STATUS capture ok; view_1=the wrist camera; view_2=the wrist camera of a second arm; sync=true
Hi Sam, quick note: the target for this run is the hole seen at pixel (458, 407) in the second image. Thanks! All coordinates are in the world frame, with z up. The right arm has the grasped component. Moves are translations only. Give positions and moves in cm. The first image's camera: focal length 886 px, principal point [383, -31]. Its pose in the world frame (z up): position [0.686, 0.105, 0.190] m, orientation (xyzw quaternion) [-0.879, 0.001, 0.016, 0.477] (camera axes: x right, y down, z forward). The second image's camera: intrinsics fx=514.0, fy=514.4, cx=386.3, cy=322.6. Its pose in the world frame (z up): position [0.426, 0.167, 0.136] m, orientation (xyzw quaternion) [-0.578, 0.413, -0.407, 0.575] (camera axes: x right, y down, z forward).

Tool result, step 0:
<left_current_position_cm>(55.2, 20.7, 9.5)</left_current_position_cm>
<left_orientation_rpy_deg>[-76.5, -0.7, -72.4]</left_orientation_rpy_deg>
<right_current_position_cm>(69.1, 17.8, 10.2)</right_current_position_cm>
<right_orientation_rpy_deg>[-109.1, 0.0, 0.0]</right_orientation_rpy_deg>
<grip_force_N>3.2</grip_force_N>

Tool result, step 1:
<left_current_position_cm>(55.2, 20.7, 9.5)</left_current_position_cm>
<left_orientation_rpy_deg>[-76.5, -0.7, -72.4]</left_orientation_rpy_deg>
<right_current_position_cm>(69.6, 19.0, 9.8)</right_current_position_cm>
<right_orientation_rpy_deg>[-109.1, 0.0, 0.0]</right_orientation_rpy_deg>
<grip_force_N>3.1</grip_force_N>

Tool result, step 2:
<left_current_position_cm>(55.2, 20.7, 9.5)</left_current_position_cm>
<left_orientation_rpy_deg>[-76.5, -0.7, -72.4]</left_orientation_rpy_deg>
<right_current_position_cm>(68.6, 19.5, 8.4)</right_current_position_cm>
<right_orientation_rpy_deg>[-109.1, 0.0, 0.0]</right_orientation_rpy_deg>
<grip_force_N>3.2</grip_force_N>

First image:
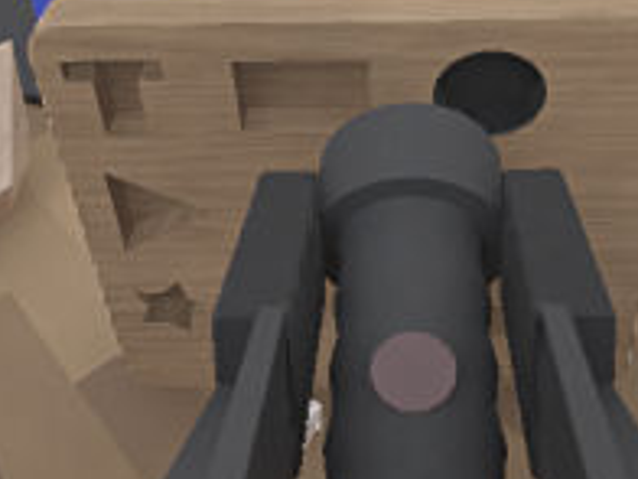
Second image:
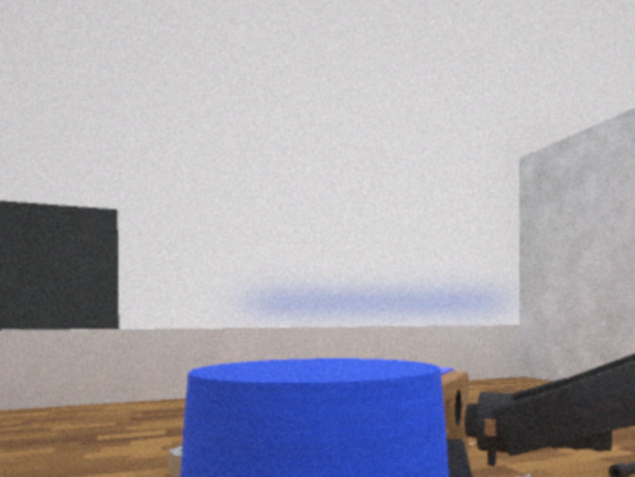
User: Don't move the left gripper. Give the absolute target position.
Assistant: (55.2, 20.7, 9.5)
